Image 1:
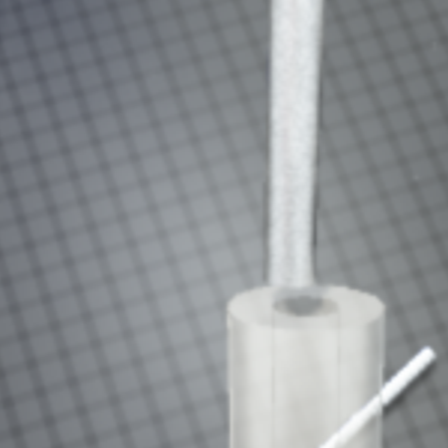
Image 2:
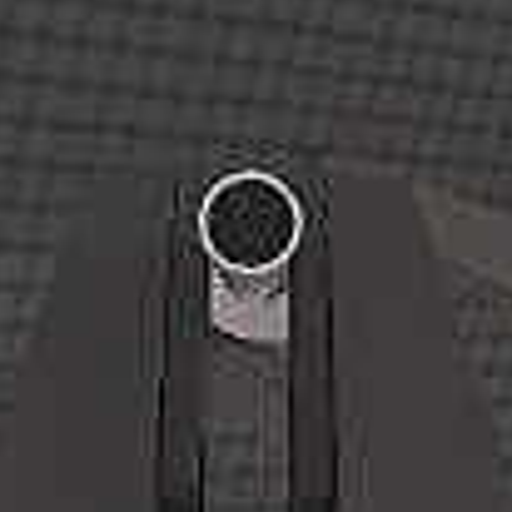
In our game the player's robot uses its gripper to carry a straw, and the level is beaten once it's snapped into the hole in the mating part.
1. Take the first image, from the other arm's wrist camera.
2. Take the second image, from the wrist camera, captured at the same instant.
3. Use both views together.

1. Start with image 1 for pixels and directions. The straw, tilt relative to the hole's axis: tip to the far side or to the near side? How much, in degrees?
1.2° to the far side

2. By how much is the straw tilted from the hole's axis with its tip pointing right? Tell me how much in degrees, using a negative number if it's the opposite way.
-1.8

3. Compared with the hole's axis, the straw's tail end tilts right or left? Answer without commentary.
right

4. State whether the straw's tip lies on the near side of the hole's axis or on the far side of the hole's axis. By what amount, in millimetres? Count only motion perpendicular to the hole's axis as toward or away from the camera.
1 mm to the far side
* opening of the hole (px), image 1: (306, 306)
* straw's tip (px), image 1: (288, 280)
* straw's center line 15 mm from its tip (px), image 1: (293, 127)
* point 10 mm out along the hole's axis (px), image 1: (306, 207)
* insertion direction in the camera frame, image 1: [-0.02, 0.89, 0.45]
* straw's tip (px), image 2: (249, 281)
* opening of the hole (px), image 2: (262, 269)
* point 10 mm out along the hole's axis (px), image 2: (259, 268)
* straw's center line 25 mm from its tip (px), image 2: (249, 275)
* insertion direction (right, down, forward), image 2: [-0.04, 0.02, 1.00]
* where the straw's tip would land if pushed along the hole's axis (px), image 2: (250, 281)
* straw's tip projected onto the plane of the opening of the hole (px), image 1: (288, 304)
